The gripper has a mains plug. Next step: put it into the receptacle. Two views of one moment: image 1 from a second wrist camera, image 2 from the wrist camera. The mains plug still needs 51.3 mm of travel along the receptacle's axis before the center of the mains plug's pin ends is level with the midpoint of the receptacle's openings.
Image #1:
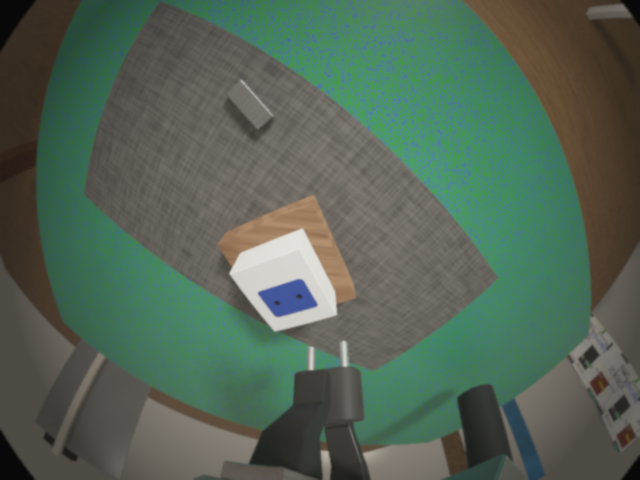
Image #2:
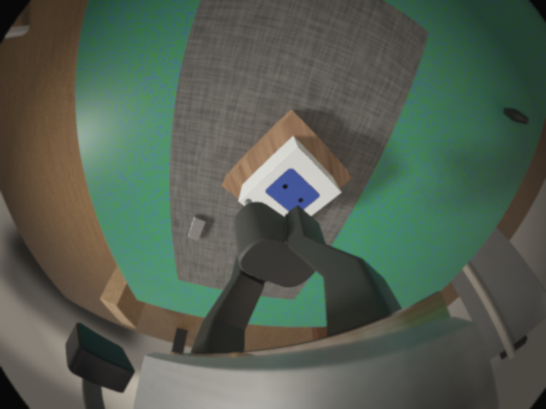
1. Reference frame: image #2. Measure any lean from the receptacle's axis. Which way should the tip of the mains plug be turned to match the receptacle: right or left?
Right

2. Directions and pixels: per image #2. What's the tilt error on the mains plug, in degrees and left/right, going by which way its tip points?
13° left

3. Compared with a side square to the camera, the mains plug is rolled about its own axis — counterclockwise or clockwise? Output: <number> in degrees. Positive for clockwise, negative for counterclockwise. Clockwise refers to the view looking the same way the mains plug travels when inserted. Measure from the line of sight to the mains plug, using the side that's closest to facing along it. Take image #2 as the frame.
-33

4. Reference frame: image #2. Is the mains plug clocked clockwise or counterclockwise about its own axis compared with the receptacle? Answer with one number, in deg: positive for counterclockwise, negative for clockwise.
1

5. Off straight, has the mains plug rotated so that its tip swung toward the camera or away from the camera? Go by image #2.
Away from the camera

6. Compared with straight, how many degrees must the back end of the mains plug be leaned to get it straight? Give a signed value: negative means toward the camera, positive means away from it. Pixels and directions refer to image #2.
+4°

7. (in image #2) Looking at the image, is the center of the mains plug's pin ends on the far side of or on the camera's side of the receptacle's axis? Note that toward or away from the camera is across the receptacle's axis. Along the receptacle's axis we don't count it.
Camera's side
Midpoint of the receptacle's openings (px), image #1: (287,299)
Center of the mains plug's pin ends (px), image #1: (326,345)
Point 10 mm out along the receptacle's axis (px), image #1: (286,309)
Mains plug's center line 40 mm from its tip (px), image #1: (327,416)
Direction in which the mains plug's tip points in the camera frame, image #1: [-0.01, -0.67, 0.74]
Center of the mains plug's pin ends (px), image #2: (261,210)
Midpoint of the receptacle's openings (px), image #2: (293,193)
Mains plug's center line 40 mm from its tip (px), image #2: (279,261)
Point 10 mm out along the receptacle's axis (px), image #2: (294,200)
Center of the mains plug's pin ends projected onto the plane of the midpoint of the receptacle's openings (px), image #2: (264,171)
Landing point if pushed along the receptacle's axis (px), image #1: (325,286)
